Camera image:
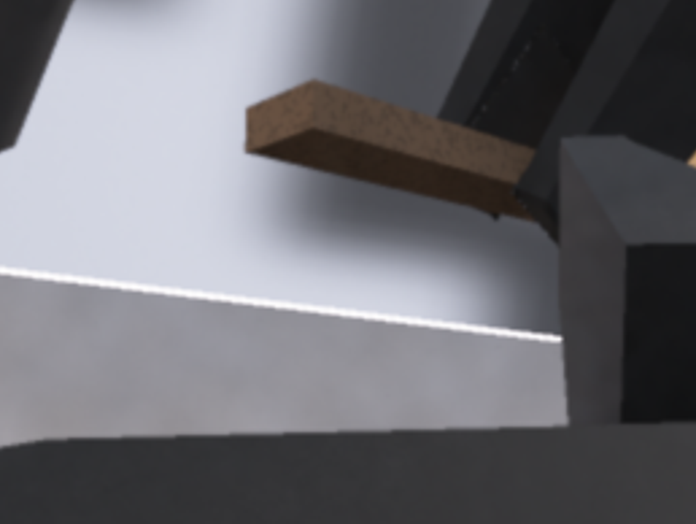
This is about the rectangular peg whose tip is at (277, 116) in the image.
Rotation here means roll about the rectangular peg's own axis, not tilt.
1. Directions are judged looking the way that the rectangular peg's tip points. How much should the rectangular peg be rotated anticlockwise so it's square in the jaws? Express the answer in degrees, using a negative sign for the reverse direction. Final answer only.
28

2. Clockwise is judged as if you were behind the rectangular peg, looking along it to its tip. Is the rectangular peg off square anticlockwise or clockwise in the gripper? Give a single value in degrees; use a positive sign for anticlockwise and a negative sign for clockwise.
-28
